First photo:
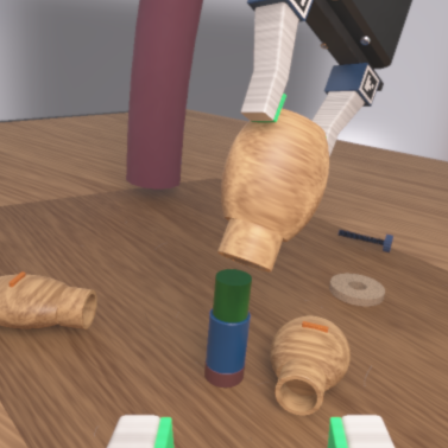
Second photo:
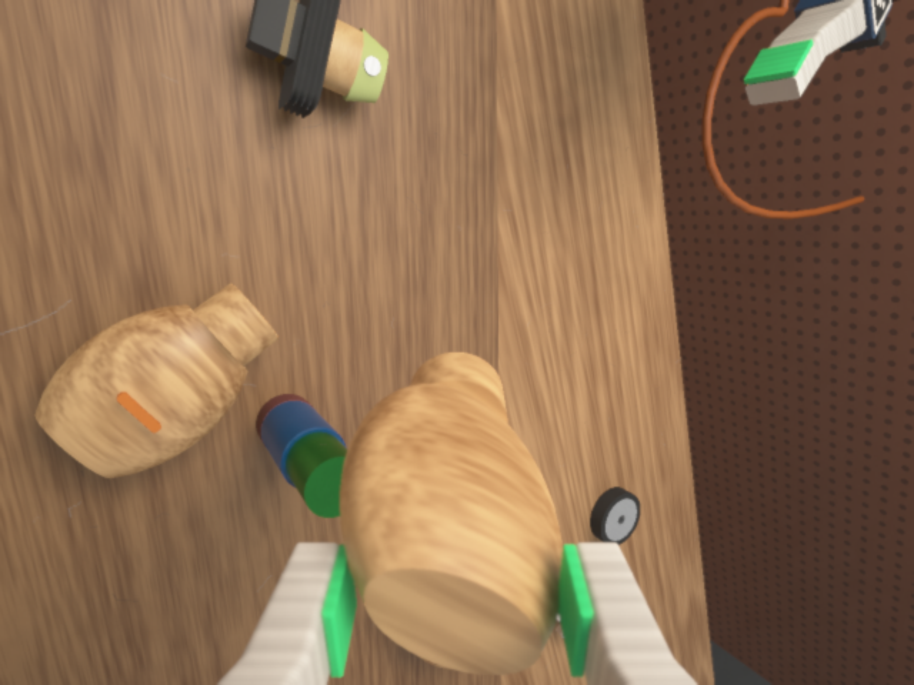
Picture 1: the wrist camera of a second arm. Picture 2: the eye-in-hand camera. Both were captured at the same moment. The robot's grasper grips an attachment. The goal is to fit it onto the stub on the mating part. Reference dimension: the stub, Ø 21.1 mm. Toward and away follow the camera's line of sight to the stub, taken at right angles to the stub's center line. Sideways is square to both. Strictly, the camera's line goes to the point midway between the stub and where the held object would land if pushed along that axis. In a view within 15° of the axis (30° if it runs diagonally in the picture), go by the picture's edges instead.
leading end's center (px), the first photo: [244, 262]
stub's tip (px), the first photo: [233, 277]
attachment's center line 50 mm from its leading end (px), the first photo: [279, 164]
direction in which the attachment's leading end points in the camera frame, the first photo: [-0.34, 0.93, -0.16]
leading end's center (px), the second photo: [456, 393]
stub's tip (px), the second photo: [336, 487]
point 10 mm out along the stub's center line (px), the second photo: [347, 501]
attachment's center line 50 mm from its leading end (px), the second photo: [455, 519]
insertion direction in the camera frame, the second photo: [-0.52, -0.19, 0.83]
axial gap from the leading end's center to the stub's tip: 30.6 mm
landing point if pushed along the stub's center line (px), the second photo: [408, 368]
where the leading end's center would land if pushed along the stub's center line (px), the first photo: [238, 318]
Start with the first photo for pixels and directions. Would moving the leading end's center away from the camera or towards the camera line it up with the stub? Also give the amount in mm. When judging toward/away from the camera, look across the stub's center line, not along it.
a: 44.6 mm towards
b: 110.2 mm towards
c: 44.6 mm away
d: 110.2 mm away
c
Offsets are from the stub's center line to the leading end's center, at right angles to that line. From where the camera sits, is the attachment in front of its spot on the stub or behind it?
in front
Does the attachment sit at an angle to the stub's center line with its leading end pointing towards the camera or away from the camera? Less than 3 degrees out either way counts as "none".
towards
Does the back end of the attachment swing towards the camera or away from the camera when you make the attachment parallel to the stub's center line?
towards
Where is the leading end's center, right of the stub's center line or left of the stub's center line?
right
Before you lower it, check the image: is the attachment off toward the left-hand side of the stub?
No
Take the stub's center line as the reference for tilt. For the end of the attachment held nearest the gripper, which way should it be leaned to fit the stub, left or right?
left
